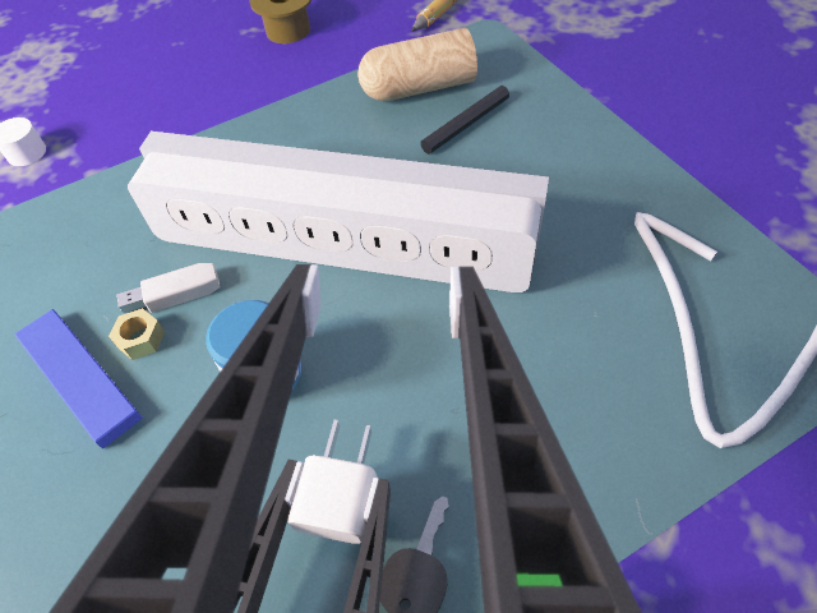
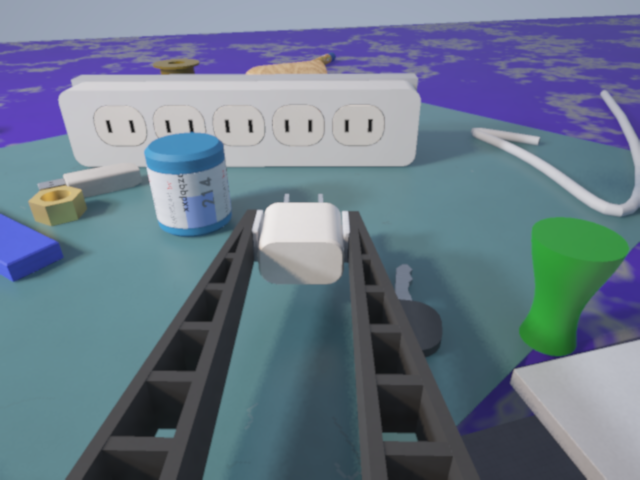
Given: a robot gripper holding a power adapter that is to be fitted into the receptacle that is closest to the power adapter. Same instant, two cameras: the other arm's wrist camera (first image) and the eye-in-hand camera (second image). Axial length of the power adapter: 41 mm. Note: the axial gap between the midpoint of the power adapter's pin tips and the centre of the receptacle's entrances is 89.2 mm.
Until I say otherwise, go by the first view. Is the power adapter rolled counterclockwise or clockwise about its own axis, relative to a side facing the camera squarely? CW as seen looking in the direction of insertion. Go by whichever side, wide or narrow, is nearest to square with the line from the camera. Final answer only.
Counterclockwise
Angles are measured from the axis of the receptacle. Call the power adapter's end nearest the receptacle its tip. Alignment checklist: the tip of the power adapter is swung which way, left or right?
left
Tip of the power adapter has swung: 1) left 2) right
1
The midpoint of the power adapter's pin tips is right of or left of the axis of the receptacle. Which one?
Right
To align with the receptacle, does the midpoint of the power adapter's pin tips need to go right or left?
Left
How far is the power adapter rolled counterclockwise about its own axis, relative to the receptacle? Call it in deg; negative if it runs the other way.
-1
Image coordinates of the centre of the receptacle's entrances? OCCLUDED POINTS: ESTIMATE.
(390, 244)
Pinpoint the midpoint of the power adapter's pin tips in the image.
(353, 424)
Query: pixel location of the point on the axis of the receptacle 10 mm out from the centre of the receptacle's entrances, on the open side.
(385, 260)
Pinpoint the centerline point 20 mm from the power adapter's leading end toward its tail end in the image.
(340, 475)
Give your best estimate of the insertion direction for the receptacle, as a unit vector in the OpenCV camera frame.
[0.22, -0.81, 0.55]
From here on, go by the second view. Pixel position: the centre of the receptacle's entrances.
(298, 126)
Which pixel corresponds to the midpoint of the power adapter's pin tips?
(304, 201)
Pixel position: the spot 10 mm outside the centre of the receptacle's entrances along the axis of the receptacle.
(297, 131)
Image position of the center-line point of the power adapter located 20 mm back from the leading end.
(302, 228)
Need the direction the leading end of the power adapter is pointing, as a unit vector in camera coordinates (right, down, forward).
[-0.01, -0.54, 0.84]
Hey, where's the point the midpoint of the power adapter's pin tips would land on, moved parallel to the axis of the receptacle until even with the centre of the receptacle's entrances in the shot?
(311, 129)
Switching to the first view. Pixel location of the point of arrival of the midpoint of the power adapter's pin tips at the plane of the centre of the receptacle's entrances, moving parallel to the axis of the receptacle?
(405, 248)
